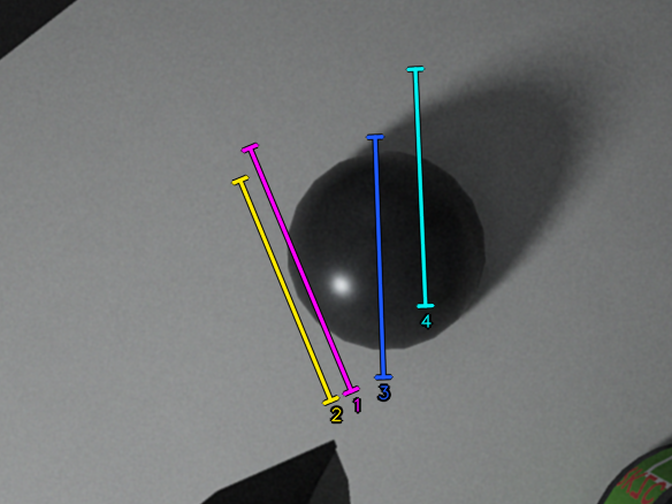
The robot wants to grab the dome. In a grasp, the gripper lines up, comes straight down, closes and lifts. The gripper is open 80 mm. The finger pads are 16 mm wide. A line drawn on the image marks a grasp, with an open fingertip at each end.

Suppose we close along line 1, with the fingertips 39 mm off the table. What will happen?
The fingers miss it, and close on air.
